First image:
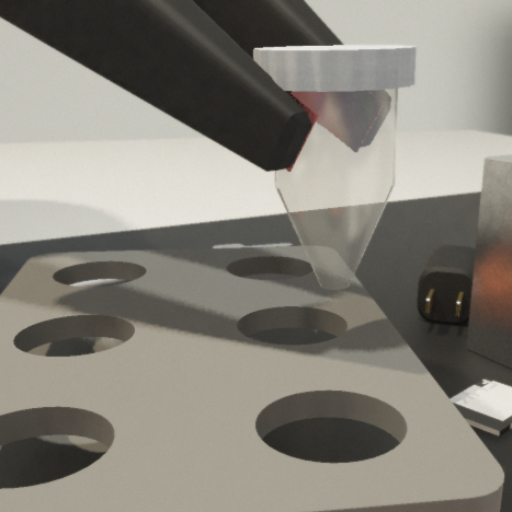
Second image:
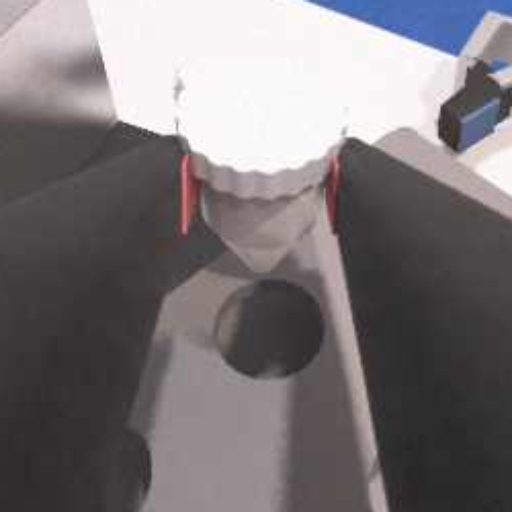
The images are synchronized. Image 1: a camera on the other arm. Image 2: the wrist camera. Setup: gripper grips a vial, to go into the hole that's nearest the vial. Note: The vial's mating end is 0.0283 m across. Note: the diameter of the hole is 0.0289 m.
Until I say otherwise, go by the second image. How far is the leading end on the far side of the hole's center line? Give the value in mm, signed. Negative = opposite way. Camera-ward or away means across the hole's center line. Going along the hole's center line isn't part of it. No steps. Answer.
11.7
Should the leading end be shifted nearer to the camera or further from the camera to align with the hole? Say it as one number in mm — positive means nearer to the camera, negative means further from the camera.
11.7
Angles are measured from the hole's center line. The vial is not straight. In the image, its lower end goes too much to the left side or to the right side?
left
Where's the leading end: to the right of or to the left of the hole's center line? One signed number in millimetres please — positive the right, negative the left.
-0.7
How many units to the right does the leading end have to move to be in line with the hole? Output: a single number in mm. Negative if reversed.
0.7
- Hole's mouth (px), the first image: (292, 324)
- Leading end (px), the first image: (334, 285)
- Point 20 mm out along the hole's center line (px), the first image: (292, 249)
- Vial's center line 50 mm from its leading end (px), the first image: (334, 72)
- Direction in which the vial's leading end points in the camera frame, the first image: [0.01, 0.92, 0.39]
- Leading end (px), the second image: (261, 262)
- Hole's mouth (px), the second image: (269, 326)
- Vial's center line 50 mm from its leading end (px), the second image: (262, 125)
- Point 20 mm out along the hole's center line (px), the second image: (266, 284)
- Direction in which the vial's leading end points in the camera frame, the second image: [-0.03, 0.71, 0.70]
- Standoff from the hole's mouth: 12.4 mm
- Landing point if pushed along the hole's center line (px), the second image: (263, 288)
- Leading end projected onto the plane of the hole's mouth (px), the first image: (333, 331)
